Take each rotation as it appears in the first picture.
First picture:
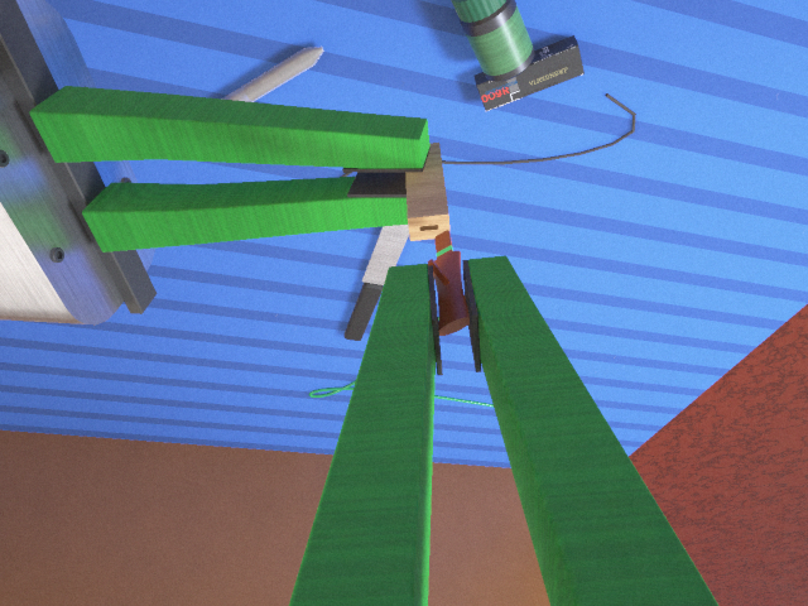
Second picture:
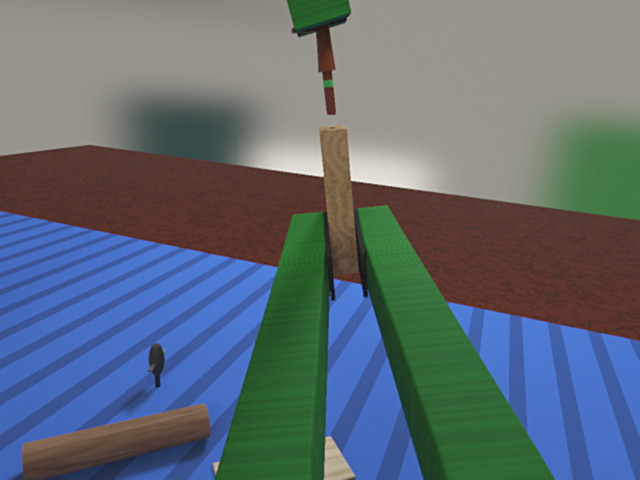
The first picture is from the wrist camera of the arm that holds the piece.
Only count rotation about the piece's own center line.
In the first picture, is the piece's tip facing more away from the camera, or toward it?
Away
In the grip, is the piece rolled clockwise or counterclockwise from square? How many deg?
Counterclockwise, 27°
